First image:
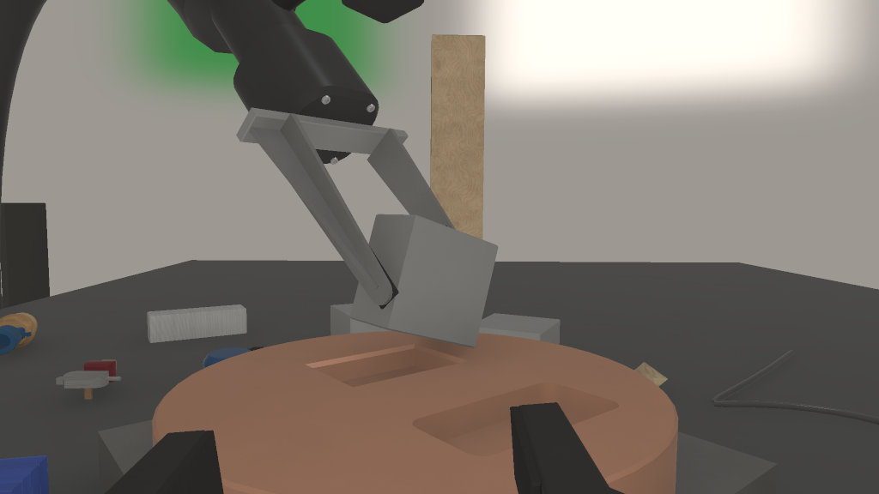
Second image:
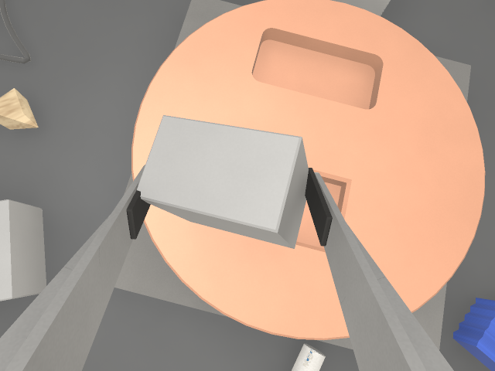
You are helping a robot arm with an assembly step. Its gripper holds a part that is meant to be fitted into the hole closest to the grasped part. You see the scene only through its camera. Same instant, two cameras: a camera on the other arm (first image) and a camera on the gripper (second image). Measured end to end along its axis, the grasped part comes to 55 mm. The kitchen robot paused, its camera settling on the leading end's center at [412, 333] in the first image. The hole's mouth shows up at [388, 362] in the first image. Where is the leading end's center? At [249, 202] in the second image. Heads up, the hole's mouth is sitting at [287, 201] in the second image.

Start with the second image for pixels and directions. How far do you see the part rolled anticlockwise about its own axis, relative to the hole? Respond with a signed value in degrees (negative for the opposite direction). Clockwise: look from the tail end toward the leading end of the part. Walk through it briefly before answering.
Across its leading end, its midline runs from [240, 233] to [257, 172]
Matched to the hole, that would run from [241, 233] to [257, 172]
So it's rolled about 1° clockwise
=> -1
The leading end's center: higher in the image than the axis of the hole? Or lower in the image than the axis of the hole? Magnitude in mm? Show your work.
Leading end at [249, 202], hole at [287, 201]
Gap along the axis ≈ 9.8 mm
Pushed straight in, it lands at [248, 205]
Its miss has a component of 4.0 px toward the bottom of the picture
Scale that way ≈ 1.82 px/mm
Offset = 4.0 / 1.82 = 2.2 mm
=> Lower, 2.2 mm
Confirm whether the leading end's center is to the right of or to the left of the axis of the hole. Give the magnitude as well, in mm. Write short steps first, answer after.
Leading end at [249, 202], hole at [287, 201]
Gap along the axis ≈ 9.8 mm
Pushed straight in, it lands at [248, 205]
Its miss has a component of 39.6 px to the left
Scale that way ≈ 1.84 px/mm
Offset = 39.6 / 1.84 = 21.5 mm
=> Left, 21.5 mm
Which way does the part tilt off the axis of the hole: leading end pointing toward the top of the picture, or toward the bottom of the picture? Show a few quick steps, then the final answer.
Leading end at [249, 202]
50 mm back along its center line: [218, 171]
If it were straight, that would be at [257, 179]
The difference has a component of 9.2 px toward the top of the picture
At about 2.64 px/mm, that's 9.2 / 2.64 = 3.5 mm
Its tail end leans asin(3.5 / 50) = 4° that way, so its leading end points toward the bottom of the picture
=> Down
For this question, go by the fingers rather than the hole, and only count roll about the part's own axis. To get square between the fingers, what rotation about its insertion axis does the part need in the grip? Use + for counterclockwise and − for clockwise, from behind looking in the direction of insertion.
14°
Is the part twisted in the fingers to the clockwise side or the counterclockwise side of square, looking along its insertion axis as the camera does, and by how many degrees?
the clockwise side, 14 degrees
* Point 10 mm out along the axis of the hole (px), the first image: [388, 341]
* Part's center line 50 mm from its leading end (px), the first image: [436, 238]
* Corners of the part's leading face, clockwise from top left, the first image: [351, 318], [433, 336], [472, 347], [387, 329]
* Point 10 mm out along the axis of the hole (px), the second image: [291, 198]
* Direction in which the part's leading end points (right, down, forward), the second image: [0.24, 0.28, 0.93]
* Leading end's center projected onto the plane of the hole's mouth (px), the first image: [412, 352]
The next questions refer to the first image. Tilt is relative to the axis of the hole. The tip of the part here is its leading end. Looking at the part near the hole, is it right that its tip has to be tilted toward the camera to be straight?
No
